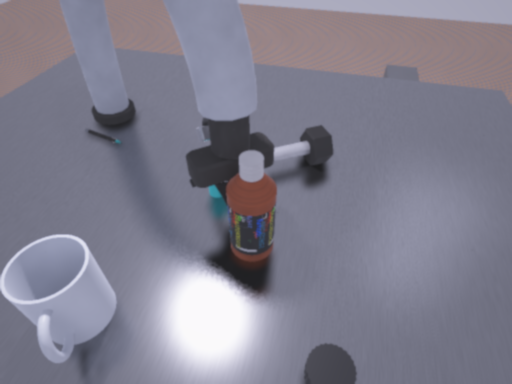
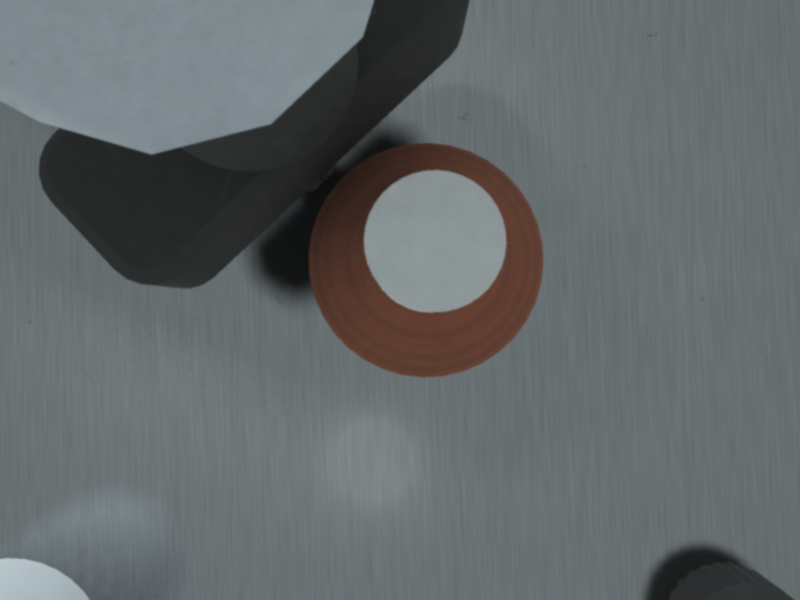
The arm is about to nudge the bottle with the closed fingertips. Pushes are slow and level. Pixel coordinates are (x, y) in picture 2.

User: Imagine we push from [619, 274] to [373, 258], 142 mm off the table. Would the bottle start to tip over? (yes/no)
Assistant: yes
